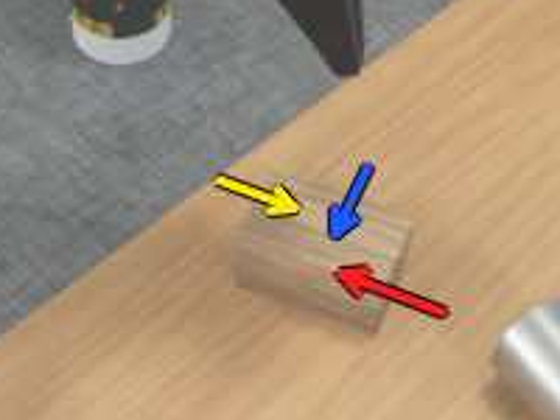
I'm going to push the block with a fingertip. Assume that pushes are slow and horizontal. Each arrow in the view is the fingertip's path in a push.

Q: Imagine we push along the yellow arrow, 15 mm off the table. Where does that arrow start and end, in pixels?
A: From [219, 180] to [294, 208]

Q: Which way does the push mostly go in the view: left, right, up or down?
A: right

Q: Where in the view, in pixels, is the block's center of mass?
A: [323, 252]

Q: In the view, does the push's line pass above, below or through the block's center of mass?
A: Above it

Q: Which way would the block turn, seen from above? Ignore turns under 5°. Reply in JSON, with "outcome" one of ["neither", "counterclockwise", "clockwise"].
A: {"outcome": "clockwise"}
